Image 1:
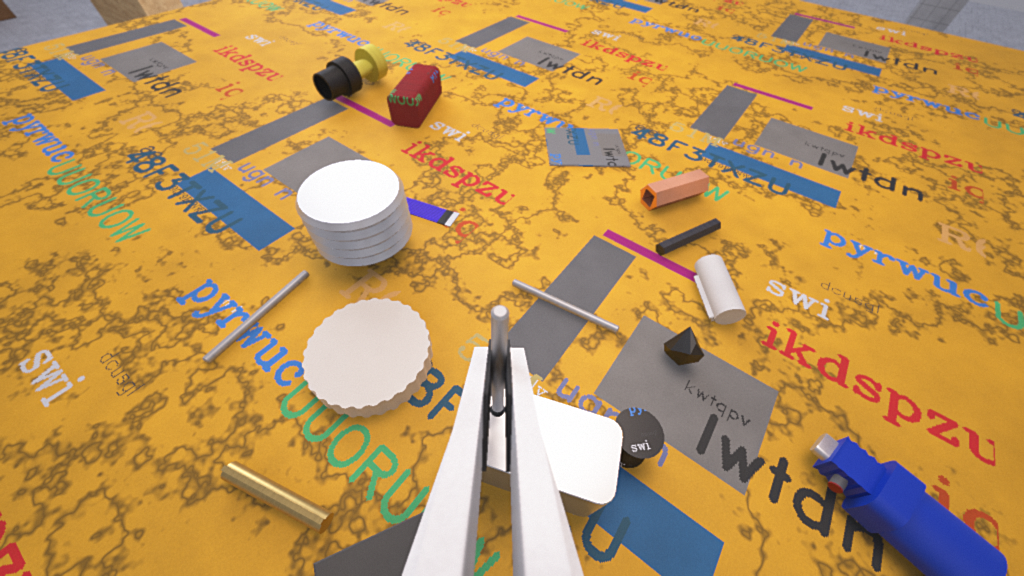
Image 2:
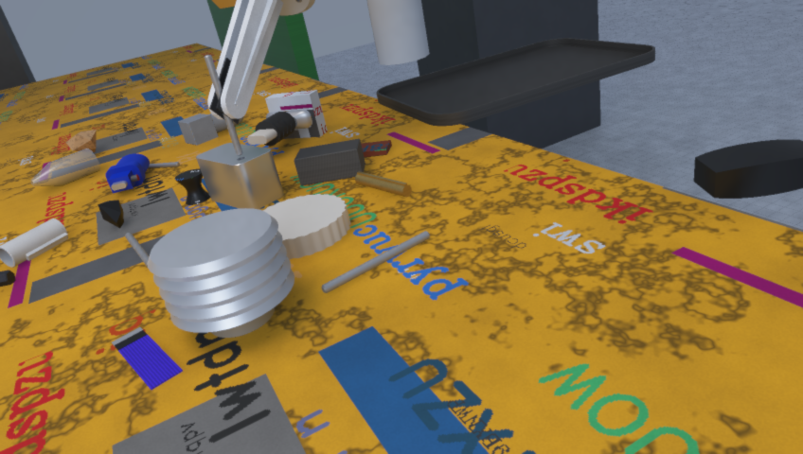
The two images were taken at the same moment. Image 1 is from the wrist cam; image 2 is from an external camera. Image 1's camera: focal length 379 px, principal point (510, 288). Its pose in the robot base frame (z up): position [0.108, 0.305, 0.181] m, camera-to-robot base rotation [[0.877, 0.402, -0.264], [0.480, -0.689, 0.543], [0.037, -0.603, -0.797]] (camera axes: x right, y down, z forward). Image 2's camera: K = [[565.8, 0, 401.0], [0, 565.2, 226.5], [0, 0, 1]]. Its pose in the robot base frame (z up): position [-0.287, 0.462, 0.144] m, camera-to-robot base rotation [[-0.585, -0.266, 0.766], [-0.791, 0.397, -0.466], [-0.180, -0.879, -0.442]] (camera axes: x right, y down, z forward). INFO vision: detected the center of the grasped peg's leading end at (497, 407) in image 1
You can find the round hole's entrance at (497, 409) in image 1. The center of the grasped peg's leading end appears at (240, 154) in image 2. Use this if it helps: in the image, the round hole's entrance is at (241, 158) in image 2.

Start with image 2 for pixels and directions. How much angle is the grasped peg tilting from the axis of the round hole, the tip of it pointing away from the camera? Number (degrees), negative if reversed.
0
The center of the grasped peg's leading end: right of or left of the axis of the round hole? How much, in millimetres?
0.0 mm
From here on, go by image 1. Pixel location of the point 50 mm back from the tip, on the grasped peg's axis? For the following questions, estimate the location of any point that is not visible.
(499, 343)
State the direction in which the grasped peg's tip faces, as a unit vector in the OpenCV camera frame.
[-0.04, 0.60, 0.80]
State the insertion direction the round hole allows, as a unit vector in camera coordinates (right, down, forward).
[-0.04, 0.60, 0.80]
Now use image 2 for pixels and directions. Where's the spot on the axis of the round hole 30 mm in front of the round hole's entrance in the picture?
(227, 115)
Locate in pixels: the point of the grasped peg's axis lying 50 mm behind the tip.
(216, 81)
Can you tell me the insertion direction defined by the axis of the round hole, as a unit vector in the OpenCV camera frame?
[0.18, 0.88, 0.44]
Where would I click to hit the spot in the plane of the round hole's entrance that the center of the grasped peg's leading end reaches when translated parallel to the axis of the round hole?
(241, 158)
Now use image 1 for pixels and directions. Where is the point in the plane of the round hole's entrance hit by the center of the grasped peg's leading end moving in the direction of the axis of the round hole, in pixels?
(497, 409)
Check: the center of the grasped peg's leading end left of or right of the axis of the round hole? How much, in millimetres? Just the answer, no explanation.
0.0 mm
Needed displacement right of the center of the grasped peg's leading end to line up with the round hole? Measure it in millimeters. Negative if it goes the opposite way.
0.0
